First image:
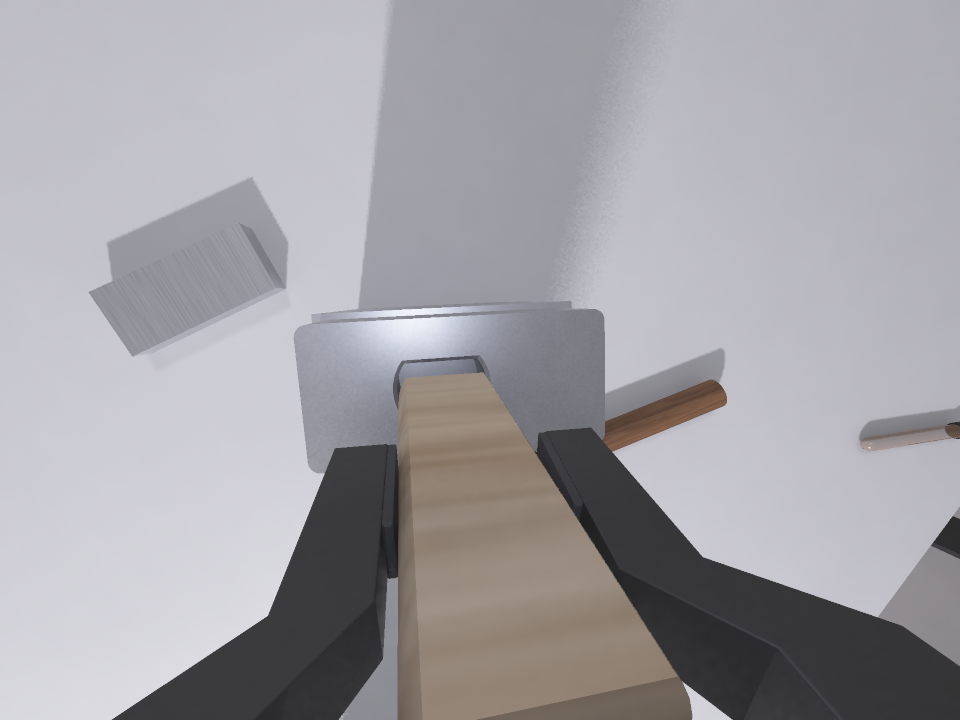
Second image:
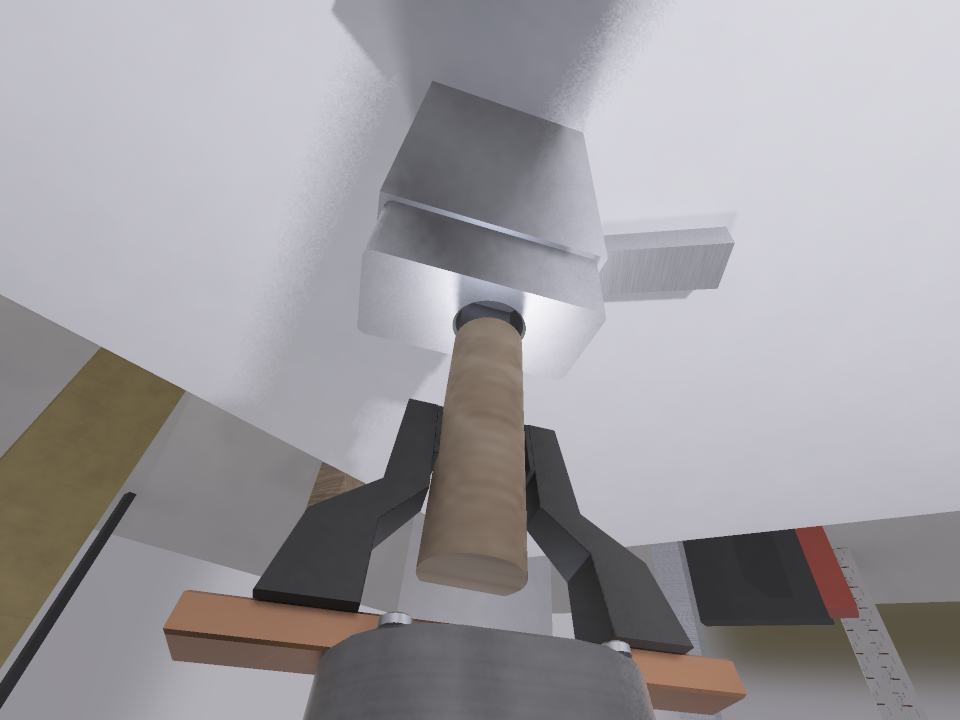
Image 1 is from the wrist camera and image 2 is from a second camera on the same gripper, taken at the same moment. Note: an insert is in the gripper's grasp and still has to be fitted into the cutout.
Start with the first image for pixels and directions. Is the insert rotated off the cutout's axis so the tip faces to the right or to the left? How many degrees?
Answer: 1° left

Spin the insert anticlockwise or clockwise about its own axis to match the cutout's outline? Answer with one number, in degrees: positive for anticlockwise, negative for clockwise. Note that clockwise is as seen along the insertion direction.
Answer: 1

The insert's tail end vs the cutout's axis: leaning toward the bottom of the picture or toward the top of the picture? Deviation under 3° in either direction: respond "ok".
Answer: Down

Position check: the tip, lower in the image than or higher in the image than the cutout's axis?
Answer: Lower

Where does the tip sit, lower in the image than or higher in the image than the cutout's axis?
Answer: Lower
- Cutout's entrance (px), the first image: (443,388)
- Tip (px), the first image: (446,400)
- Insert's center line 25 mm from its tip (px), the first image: (460,448)
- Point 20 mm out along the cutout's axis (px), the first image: (449,406)
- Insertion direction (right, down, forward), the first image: [-0.16, -0.14, 0.98]
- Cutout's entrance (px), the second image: (488,328)
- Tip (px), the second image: (488,345)
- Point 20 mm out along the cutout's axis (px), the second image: (484,372)
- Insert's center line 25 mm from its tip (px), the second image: (484,398)
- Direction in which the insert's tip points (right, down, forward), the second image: [0.06, -0.66, 0.75]
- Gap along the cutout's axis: 0.9 cm
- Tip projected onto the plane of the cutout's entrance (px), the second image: (489,326)
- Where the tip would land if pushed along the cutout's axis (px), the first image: (443,392)

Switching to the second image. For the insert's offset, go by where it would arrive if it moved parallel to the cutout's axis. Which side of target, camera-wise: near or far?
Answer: Near.

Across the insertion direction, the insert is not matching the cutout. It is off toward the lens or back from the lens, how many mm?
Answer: Toward the lens, 1 mm.
